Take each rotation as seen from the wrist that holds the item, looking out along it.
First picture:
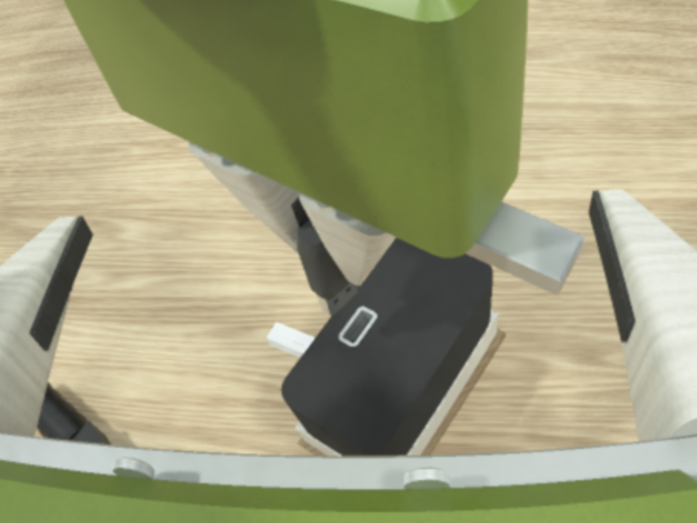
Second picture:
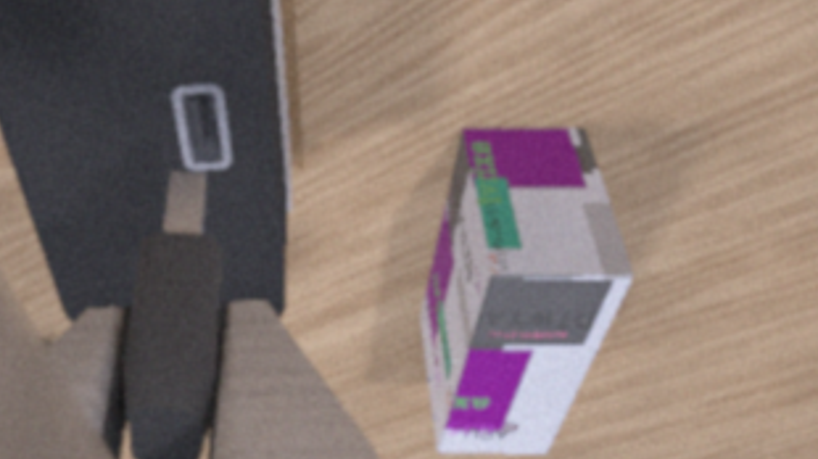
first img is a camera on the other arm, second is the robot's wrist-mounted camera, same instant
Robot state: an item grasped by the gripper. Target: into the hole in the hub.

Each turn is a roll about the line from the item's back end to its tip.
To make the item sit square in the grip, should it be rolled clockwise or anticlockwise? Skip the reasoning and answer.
Anticlockwise
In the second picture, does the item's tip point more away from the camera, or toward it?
Away
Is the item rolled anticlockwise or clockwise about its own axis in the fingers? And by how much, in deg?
Clockwise, 9°
